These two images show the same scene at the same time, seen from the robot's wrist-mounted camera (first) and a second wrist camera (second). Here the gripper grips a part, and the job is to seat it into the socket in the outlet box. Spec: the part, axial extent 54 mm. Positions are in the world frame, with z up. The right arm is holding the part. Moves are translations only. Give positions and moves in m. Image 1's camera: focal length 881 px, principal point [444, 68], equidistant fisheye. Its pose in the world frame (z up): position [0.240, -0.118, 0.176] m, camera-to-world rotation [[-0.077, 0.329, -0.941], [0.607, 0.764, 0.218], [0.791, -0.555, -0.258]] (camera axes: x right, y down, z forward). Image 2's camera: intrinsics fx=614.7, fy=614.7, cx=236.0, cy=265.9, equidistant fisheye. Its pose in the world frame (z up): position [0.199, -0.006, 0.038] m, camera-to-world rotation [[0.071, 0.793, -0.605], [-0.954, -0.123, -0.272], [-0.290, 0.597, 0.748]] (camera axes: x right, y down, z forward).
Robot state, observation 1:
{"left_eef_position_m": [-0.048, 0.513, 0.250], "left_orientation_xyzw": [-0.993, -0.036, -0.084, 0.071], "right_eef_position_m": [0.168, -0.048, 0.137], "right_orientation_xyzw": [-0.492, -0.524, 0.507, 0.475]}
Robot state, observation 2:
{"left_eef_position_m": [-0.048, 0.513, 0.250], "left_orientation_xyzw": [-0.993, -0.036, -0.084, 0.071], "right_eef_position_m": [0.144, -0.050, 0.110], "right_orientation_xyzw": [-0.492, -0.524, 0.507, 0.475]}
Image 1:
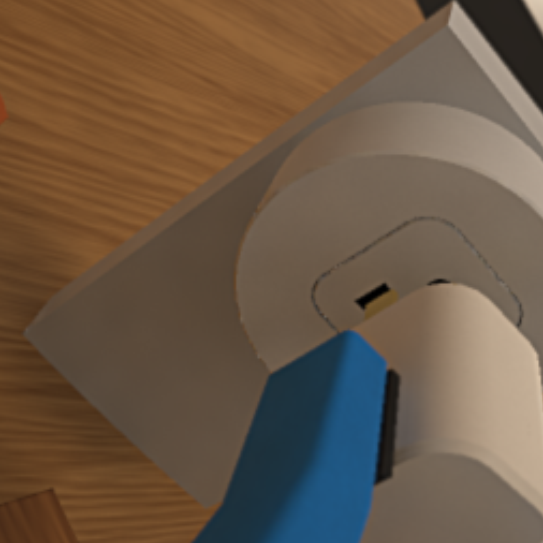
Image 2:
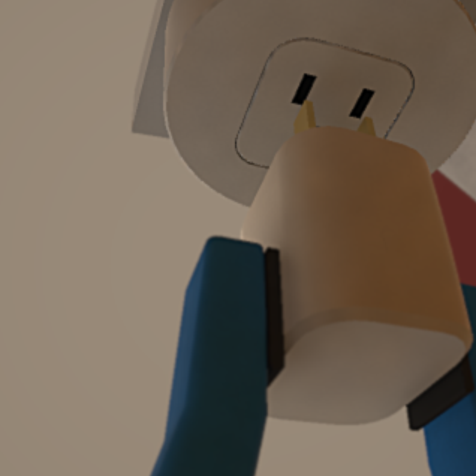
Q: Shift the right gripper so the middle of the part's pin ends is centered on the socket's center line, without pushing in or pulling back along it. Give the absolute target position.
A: [0.144, -0.050, 0.107]
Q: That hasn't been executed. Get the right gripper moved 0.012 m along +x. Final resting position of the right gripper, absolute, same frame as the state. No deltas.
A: [0.156, -0.050, 0.110]
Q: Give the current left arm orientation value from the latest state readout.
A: [-0.993, -0.036, -0.084, 0.071]
